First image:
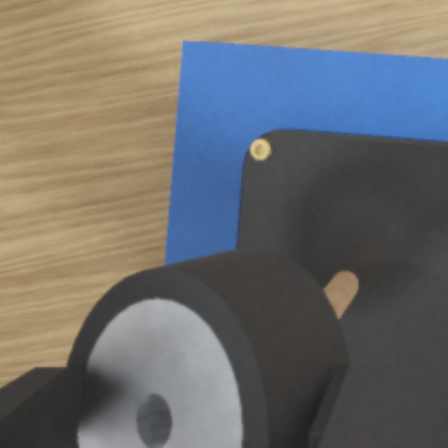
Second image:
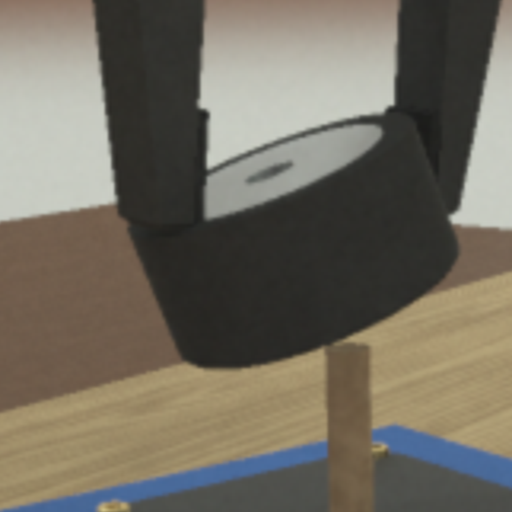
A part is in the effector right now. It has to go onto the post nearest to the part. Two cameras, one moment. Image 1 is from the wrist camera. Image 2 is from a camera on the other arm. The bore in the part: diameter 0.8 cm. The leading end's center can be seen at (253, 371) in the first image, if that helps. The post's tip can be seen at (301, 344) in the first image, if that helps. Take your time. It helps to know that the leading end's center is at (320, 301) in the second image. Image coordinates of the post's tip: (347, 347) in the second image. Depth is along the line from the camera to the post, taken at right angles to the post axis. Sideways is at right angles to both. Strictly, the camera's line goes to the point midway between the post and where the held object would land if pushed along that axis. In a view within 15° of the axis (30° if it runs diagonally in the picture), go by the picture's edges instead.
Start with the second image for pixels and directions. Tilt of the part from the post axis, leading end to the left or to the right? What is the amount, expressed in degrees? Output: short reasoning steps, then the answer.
Leading end at (320, 301)
20 mm back along its center line: (273, 182)
If it were straight, that would be at (316, 171)
The difference has a component of 43.6 px to the left
At about 6.59 px/mm, that's 43.6 / 6.59 = 6.6 mm
Its tail end leans asin(6.6 / 20) = 19° that way, so its leading end points to the right
Answer: Right, 19°

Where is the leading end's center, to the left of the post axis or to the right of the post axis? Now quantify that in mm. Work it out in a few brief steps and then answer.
Leading end at (320, 301), post at (347, 347)
Gap along the axis ≈ 8.4 mm
Pushed straight on, it lands at (321, 355)
Its miss has a component of 26.3 px to the left
Scale that way ≈ 6.4 px/mm
Offset = 26.3 / 6.4 = 4.1 mm
Answer: Left, 4.1 mm

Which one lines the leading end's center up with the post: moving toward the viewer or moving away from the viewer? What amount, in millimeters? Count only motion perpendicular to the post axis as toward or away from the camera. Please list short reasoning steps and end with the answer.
The second image: leading end at (320, 301), post at (347, 347)
The first image: leading end at (253, 371), post at (301, 344)
Let g be the gap along the axis, d the offset away from the second image's camera, and s the offset to the right in the second image
s ≈ -4.1 mm
In the second image it looks 7.1 mm out along the axis: 0.98 g + 0.22 d = 7.1
In the first image it looks 8.4 mm out along the axis: 0.54 g - 0.84 d + 0.07 s = 8.4
Solving: g = 8.4 mm, d = -5.0 mm
Answer: Away, 5.0 mm

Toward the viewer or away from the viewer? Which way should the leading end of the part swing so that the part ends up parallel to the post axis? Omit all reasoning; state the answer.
Toward
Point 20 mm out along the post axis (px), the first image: (258, 403)
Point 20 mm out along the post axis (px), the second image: (344, 221)
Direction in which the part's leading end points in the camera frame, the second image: [0.34, 0.92, 0.21]
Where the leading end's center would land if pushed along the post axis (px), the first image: (271, 348)
